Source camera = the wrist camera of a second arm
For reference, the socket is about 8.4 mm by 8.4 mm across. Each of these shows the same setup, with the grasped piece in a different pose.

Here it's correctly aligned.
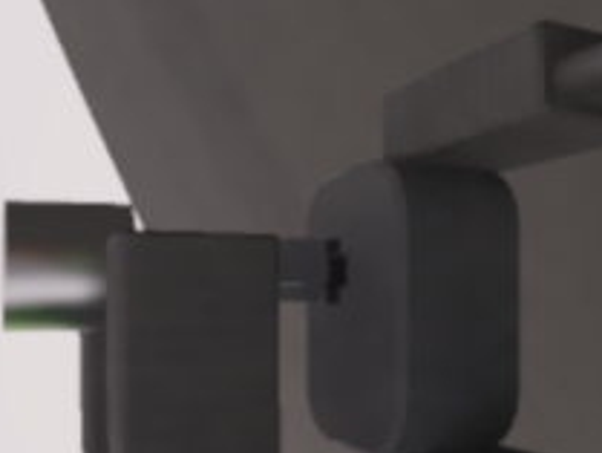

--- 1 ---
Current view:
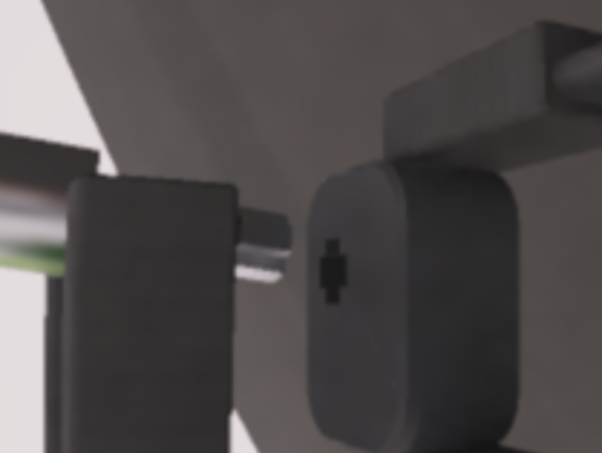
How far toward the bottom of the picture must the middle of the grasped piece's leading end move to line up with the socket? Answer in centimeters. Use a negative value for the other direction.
+0.26
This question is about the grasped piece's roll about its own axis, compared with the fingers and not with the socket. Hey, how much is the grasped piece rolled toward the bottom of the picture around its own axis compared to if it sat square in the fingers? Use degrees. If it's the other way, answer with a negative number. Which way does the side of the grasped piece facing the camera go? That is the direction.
-14
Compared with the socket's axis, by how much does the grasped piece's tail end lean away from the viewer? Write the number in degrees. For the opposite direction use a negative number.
+3
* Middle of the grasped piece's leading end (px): (281, 248)

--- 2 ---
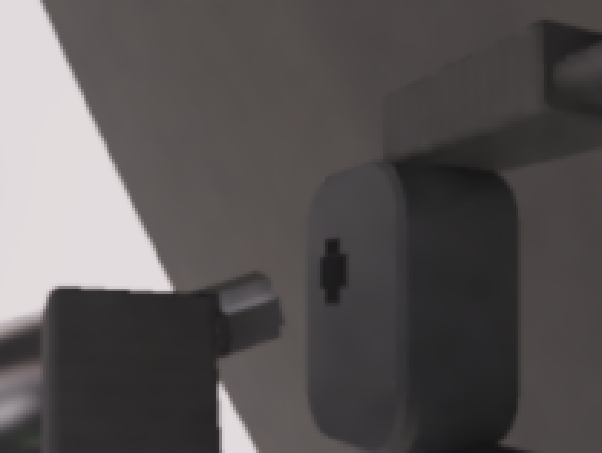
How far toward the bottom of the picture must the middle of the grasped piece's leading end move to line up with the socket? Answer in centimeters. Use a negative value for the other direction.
-0.41
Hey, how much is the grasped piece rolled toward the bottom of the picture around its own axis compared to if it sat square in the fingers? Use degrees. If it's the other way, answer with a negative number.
+29
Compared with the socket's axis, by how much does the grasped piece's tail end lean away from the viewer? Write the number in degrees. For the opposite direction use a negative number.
+2
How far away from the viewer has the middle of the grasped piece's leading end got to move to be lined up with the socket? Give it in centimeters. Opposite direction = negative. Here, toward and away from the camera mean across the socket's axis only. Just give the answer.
+0.23
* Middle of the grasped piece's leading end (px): (270, 303)

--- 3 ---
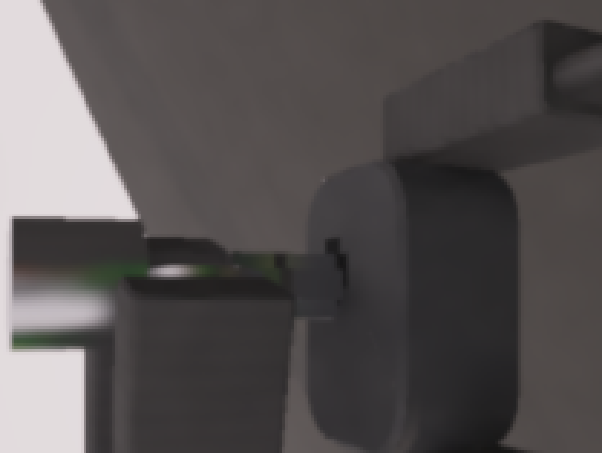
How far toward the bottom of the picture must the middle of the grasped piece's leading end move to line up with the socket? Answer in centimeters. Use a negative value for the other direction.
-0.20
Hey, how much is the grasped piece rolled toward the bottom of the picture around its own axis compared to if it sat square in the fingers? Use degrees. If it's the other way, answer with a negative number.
-17
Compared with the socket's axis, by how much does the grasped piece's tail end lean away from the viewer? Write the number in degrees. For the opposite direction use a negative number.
0
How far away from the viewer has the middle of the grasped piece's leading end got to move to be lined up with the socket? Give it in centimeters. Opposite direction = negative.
+0.28
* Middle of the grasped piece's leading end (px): (330, 287)

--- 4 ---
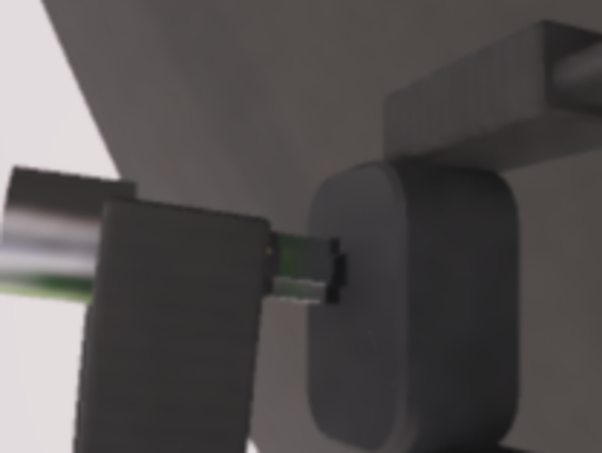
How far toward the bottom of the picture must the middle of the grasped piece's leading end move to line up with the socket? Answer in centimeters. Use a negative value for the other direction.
-0.02
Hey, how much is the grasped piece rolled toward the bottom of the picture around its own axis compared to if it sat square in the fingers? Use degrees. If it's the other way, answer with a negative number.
0
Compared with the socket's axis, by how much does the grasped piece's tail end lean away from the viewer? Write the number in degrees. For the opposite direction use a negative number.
+6
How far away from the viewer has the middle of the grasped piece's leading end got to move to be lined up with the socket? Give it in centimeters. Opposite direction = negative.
+0.22
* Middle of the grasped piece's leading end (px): (323, 272)

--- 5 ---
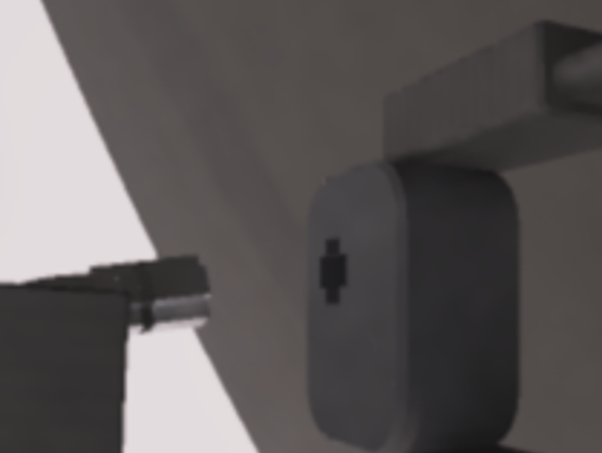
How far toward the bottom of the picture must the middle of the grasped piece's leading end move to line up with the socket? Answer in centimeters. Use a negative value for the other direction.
-0.26
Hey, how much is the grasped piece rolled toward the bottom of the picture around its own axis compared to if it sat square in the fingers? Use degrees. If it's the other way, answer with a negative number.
-19
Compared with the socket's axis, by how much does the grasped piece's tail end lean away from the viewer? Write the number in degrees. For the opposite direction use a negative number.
-2
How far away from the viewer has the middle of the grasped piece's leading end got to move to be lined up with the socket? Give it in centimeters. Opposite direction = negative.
+0.17
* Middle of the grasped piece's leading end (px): (200, 290)

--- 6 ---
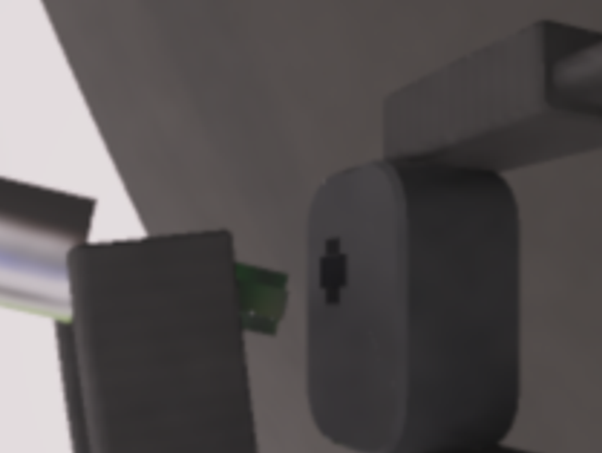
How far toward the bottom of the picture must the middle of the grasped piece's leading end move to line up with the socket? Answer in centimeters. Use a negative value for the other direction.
-0.44
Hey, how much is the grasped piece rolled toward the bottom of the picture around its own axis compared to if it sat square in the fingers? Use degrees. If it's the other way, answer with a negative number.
+3
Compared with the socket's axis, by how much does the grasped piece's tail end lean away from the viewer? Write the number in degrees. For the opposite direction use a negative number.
+8
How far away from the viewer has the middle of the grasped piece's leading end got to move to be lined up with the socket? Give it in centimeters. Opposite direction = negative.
+0.11
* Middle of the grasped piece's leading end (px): (279, 305)

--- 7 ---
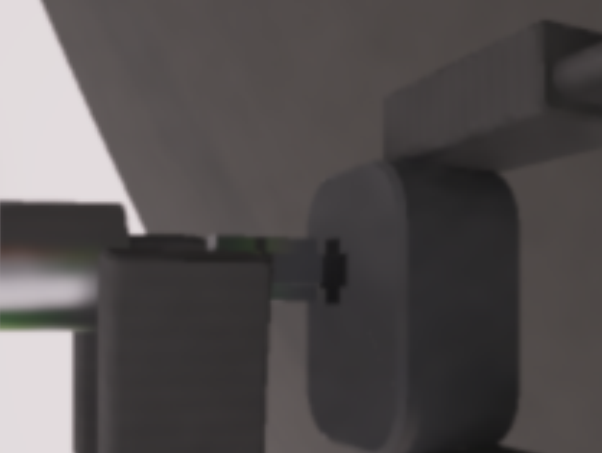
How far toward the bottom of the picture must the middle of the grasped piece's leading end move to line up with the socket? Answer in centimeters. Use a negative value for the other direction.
+0.01
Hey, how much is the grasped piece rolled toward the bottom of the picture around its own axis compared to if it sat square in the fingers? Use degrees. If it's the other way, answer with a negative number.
-9
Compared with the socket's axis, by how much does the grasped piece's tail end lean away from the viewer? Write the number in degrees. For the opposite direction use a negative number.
0
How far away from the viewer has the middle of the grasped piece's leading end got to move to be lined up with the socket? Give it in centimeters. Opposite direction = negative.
+0.02
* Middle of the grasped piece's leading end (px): (311, 270)
